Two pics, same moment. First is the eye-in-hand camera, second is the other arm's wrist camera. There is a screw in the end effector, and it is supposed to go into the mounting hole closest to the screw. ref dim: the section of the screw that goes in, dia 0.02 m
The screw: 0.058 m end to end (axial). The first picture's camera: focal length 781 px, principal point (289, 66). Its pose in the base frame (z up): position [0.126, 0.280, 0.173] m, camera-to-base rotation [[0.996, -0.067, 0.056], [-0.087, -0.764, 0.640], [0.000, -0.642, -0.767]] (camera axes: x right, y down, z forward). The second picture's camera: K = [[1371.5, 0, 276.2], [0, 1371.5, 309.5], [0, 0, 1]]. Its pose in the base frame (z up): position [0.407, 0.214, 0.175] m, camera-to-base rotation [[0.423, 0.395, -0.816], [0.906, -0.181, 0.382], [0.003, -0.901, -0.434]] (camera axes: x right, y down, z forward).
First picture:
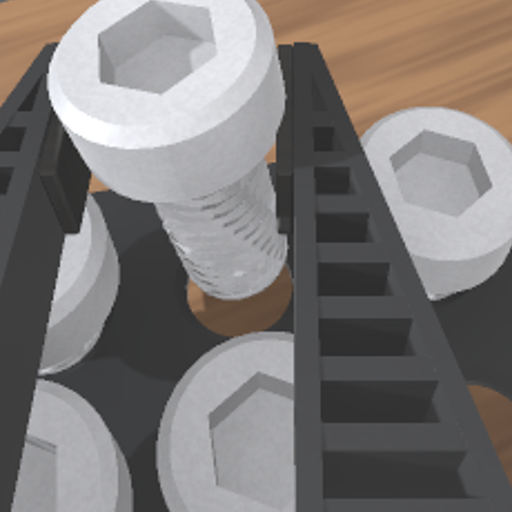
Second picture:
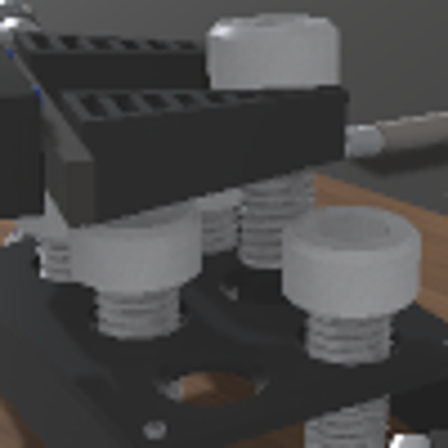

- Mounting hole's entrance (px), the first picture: (239, 280)
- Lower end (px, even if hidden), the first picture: (237, 252)
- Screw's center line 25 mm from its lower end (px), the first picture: (209, 180)
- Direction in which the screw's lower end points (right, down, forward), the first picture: [0.14, 0.65, 0.75]
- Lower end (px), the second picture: (278, 259)
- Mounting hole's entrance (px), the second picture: (268, 283)
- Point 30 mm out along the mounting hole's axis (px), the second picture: (268, 170)
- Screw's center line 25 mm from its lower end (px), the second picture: (276, 160)
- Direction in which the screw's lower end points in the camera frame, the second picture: [0.02, 0.95, 0.31]
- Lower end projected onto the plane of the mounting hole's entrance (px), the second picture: (278, 281)
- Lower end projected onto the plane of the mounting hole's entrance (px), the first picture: (239, 267)

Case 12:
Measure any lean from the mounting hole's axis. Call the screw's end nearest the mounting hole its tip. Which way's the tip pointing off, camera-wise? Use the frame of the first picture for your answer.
Toward the camera.

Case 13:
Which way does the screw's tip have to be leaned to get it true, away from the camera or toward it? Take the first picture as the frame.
Away

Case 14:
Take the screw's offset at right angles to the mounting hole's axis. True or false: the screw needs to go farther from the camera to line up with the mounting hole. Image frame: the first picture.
False

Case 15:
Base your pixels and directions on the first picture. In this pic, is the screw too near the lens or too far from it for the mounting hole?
Too far

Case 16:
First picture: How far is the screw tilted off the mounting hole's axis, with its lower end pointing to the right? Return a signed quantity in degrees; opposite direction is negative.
8

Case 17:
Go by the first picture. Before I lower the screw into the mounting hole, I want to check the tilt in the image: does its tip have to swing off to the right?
No

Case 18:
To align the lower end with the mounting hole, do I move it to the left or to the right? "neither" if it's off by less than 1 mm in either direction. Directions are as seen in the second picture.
Left

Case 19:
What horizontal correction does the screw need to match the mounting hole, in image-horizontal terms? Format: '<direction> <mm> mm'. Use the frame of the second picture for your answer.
left 2.4 mm

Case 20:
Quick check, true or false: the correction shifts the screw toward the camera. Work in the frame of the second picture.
True

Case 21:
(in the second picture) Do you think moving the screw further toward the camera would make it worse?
No
